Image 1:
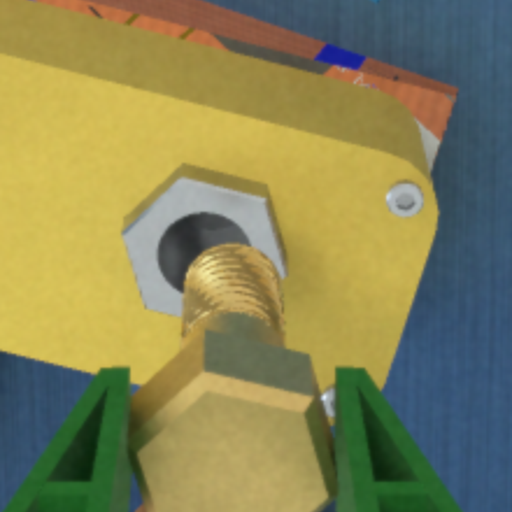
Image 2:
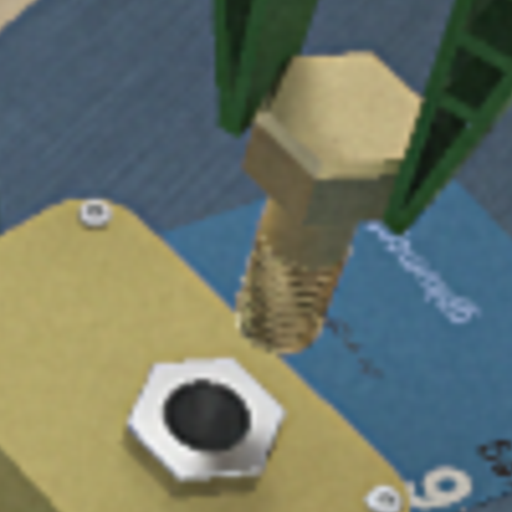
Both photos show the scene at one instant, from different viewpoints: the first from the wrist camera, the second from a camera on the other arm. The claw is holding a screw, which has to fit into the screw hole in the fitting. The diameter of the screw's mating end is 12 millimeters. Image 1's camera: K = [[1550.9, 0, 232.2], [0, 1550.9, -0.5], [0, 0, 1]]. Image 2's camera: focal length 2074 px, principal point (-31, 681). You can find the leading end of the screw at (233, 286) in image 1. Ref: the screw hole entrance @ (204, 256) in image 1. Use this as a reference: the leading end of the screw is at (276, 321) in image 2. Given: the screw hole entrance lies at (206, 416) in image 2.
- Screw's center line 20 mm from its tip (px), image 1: (233, 370)
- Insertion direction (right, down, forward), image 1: [0.03, -0.29, 0.96]
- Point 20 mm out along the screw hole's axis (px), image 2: (228, 326)
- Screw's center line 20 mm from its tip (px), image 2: (309, 220)
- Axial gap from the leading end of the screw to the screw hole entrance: 1.90 cm
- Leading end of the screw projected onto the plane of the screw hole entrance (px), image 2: (253, 406)
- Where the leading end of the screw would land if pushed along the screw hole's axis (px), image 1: (236, 217)
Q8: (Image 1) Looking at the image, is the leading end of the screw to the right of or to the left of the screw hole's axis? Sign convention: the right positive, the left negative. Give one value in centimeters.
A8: +0.38
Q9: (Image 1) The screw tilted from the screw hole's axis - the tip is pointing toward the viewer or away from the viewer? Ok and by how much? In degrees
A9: 1 deg away
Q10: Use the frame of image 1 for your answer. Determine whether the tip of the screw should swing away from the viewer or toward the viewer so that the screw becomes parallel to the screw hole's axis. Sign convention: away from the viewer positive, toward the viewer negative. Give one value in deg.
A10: -1
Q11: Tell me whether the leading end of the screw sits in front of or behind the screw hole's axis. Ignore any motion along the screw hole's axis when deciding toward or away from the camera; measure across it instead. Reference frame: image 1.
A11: In front
